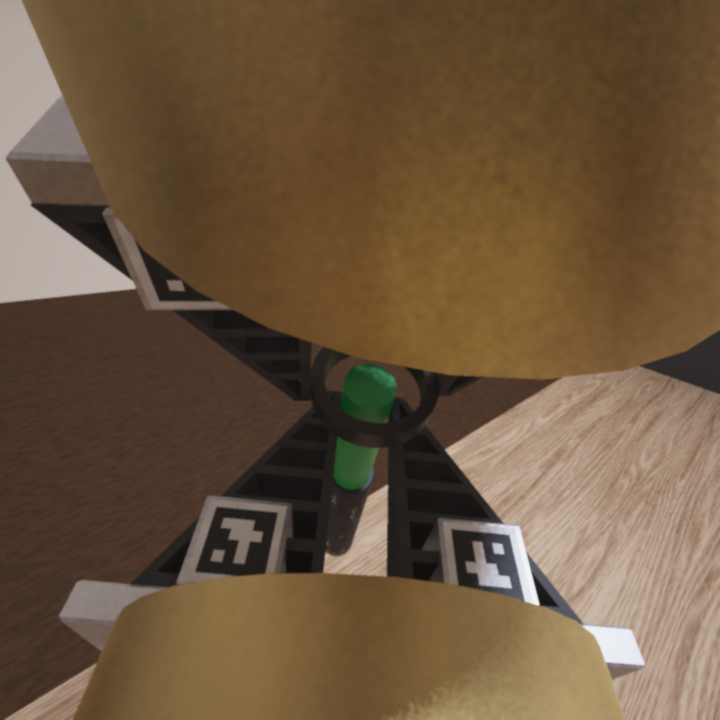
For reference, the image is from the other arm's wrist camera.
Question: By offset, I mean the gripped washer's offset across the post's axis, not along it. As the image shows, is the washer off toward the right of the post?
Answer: Yes
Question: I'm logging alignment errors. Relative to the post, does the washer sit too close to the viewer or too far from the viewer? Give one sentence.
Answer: It sits too close to the viewer.
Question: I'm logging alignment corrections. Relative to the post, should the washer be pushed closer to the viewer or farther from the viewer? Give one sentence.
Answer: It should be pushed farther from the viewer.
